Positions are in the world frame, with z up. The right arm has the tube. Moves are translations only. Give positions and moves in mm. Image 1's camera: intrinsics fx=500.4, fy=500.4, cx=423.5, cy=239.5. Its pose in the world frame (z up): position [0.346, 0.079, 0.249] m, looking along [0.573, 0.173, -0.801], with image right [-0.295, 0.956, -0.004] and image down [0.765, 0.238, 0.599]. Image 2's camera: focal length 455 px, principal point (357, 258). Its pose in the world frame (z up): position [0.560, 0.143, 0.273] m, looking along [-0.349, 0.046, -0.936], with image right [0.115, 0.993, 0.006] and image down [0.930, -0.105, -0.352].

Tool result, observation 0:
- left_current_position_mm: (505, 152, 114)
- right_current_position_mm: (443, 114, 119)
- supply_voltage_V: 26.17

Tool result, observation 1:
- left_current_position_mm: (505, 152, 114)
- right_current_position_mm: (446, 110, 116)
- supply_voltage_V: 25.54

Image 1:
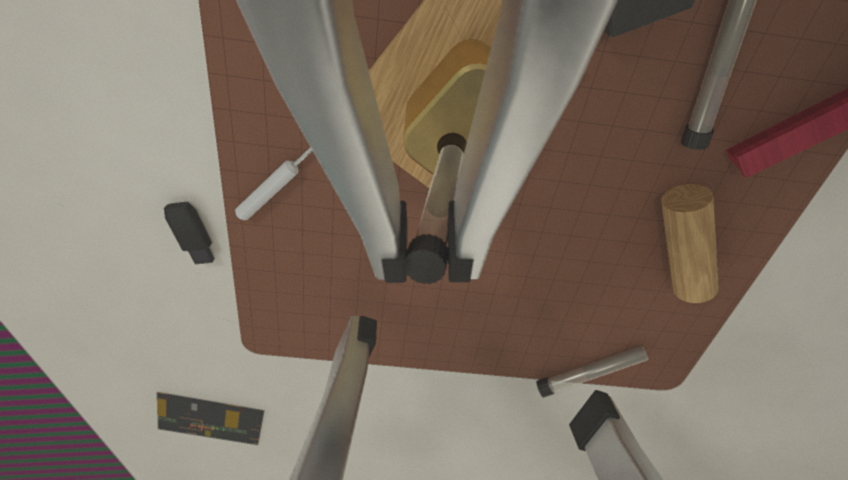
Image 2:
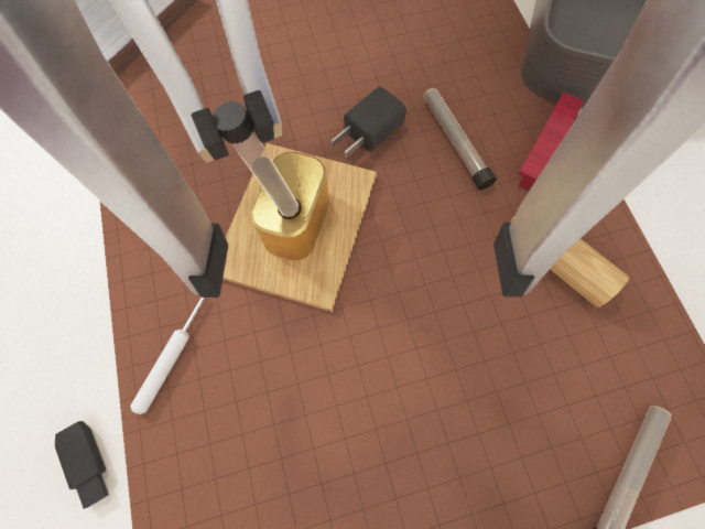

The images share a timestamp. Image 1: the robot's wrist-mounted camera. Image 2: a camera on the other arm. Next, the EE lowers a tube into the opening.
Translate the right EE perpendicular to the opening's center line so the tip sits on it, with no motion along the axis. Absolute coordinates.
(444, 109, 116)
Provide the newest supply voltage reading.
25.54 V
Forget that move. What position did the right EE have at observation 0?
(443, 114, 119)
